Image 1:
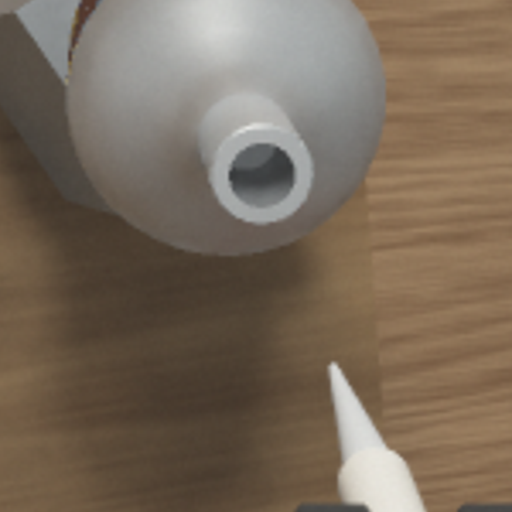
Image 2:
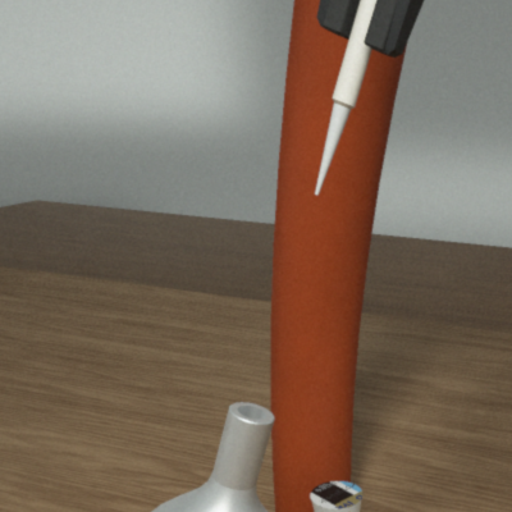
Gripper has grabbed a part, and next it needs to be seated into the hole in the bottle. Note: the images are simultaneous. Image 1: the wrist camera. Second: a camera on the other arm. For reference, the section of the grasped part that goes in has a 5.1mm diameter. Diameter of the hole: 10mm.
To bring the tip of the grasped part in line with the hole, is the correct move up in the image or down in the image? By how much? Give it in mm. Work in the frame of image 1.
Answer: 3.5 mm up

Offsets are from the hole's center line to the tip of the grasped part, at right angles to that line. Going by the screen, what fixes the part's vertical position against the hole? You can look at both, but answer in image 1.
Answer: Bring it higher

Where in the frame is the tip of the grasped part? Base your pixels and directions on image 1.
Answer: (333, 368)

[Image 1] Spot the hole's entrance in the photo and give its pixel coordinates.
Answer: (262, 175)

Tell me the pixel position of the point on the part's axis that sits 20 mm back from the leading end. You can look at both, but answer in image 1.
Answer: (362, 449)

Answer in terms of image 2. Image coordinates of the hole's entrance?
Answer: (252, 412)

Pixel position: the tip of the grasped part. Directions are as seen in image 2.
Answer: (316, 194)

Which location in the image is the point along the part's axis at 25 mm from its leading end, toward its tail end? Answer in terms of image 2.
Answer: (341, 108)

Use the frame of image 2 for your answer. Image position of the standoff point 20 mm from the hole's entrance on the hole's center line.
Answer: (266, 359)

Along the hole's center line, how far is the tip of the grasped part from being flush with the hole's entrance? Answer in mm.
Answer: 74.4 mm

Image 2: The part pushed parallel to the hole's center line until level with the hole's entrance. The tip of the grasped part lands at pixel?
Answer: (257, 410)

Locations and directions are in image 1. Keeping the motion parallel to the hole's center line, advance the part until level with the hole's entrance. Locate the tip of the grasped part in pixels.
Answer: (261, 198)

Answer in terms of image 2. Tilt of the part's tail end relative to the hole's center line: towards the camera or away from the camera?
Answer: Away

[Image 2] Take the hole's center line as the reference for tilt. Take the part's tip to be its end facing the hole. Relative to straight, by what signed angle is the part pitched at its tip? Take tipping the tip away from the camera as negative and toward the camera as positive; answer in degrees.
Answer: +2.4°

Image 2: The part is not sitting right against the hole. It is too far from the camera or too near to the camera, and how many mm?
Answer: Too far from the camera, by 3.1 mm.
